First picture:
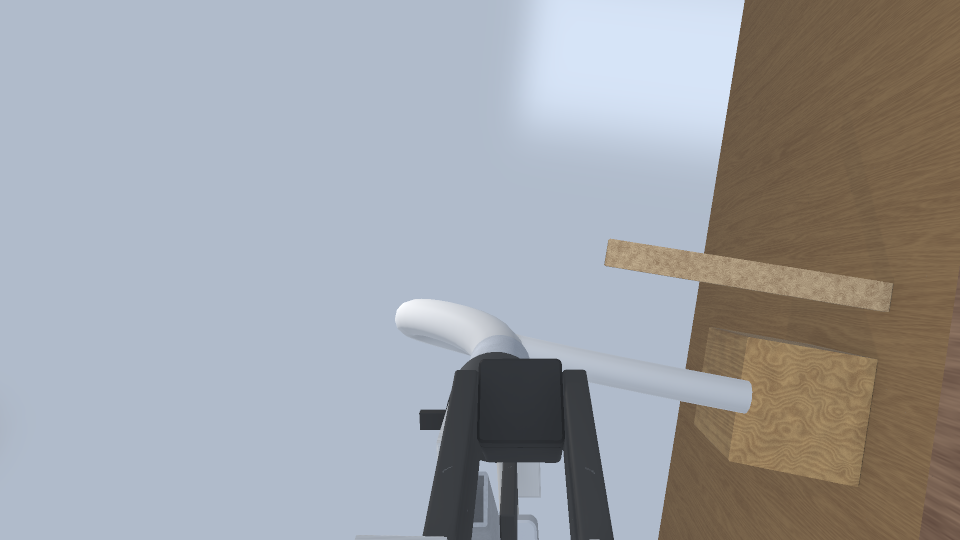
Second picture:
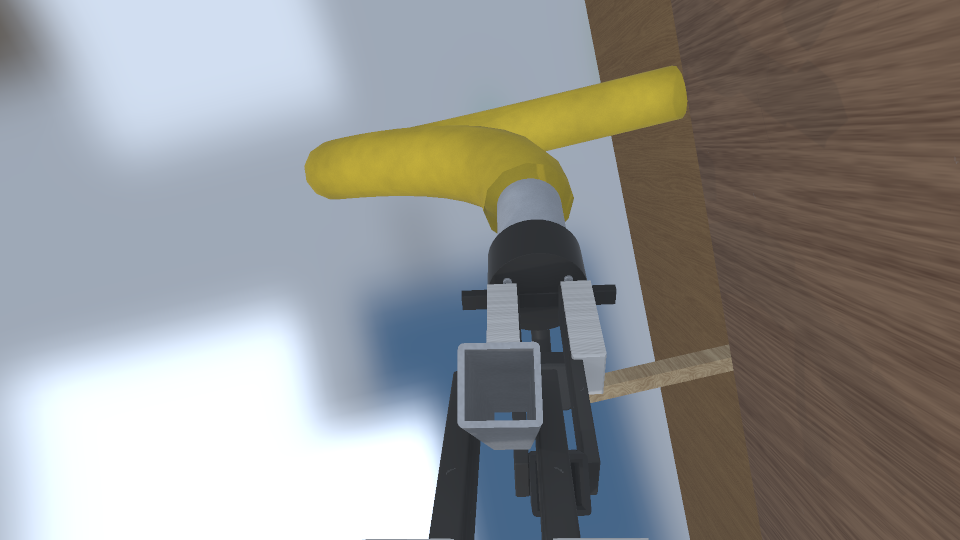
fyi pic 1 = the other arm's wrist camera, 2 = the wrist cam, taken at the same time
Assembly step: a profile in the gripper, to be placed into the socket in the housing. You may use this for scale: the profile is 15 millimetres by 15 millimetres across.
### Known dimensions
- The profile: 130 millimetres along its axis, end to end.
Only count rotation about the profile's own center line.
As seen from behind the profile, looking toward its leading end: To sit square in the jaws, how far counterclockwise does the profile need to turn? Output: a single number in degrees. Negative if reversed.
0

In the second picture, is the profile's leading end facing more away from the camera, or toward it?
away

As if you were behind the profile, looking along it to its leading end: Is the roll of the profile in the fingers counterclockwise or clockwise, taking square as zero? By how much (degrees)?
0°
